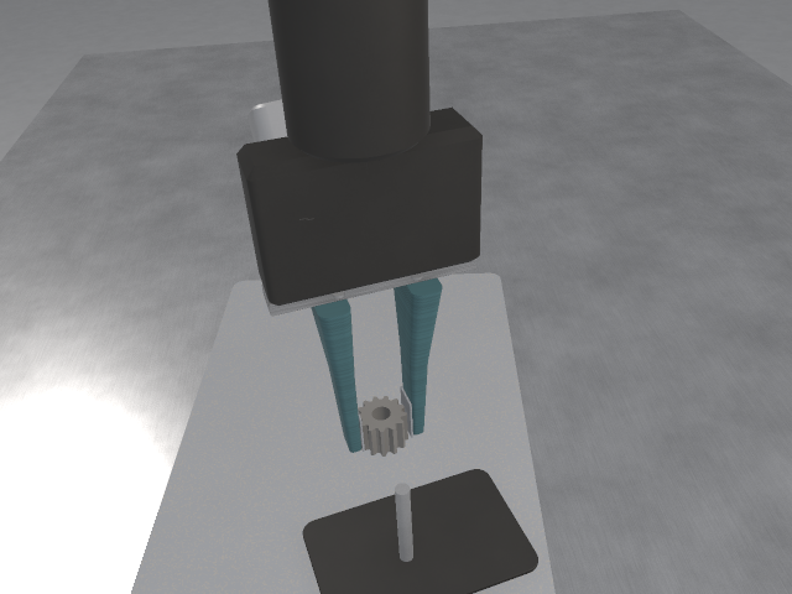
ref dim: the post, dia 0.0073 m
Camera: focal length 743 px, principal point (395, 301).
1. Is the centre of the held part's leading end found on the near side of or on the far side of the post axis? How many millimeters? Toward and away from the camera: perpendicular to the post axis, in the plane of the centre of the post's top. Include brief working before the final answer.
Lower end at (383, 437), post at (402, 488)
Gap along the axis ≈ 3.9 mm
Pushed straight on, it lands at (383, 443)
Its miss has a component of 47.1 px to the far side
Scale that way ≈ 1.55 px/mm
Offset = 47.1 / 1.55 = 30.4 mm
=> far side, 30.4 mm
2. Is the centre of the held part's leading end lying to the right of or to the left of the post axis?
left
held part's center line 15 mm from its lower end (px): (381, 416)
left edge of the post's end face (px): (394, 489)
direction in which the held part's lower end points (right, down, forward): [0.05, 0.81, 0.59]
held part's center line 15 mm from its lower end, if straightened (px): (381, 416)
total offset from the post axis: 31.3 mm
